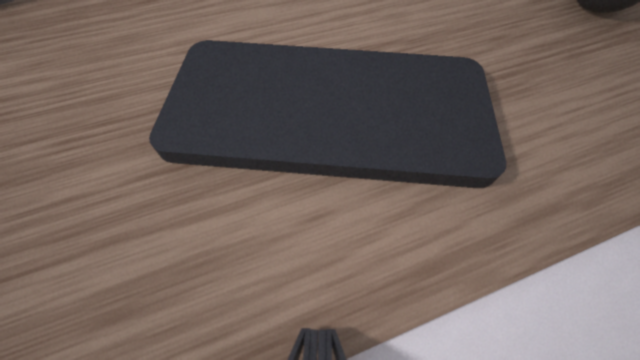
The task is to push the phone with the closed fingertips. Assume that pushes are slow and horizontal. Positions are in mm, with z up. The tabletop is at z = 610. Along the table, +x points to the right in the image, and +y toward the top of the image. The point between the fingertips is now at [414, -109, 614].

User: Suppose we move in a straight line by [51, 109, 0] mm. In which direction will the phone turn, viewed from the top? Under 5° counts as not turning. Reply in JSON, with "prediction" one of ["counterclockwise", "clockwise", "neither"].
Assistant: {"prediction": "counterclockwise"}

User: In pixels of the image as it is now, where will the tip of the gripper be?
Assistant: [420, 91]

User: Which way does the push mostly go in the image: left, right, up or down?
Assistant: up

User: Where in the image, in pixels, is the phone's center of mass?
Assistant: [328, 106]

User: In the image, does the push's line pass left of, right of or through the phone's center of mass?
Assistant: Right of it

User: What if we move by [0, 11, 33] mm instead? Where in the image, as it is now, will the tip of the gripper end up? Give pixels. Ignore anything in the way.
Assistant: [318, 276]
